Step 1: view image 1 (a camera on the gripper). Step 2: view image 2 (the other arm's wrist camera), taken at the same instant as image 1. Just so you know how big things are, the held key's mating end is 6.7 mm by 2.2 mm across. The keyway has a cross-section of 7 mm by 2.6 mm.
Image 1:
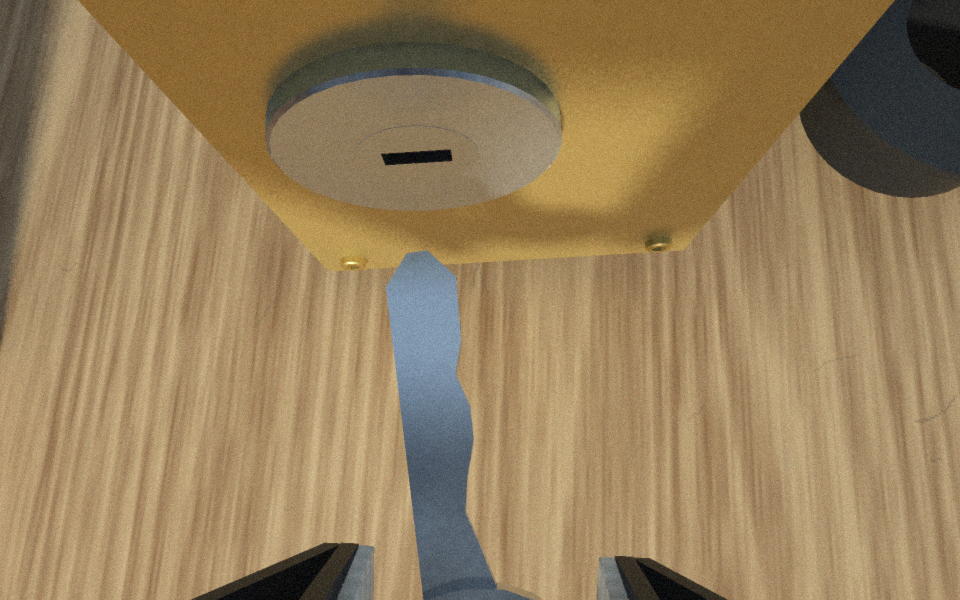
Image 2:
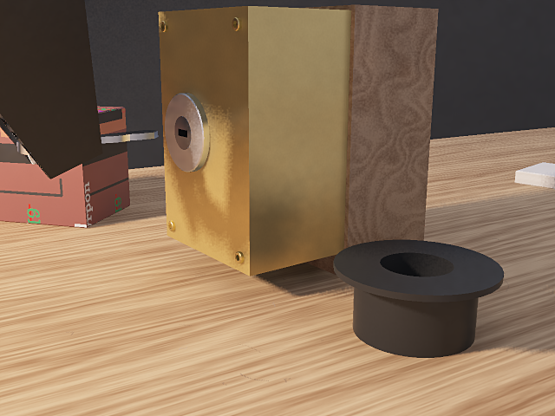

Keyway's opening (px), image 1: (417, 157)
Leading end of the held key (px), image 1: (418, 255)
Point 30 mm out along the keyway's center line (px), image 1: (426, 459)
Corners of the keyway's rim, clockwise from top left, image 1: (380, 153), (450, 148), (452, 160), (385, 164)
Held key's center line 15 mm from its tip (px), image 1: (439, 410)
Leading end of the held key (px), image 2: (156, 133)
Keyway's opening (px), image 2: (182, 133)
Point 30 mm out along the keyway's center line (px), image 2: (106, 139)
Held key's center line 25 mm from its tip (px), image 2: (93, 140)
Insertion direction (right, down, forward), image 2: [0.80, -0.15, 0.58]
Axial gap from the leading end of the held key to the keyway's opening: 10.8 mm
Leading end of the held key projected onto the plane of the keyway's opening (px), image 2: (182, 131)
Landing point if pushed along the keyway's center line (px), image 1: (415, 153)

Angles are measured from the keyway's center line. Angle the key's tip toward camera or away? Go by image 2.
toward

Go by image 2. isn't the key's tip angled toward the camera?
no

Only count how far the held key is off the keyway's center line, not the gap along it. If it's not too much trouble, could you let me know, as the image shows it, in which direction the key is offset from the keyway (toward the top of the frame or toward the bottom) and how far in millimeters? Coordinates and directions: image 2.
Toward the top of the frame, 0.7 mm

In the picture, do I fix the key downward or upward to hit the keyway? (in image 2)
Fix it downward in the picture.

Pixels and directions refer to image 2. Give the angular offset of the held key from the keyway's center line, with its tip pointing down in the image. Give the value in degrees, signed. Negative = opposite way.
-1

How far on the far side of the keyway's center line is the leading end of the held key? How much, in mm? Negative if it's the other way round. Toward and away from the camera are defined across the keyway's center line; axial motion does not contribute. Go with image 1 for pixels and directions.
-0.7

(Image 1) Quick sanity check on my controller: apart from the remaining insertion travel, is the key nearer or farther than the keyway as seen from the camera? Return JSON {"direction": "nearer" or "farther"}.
{"direction": "nearer"}

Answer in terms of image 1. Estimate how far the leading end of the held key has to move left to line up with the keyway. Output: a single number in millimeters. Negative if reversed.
-0.2
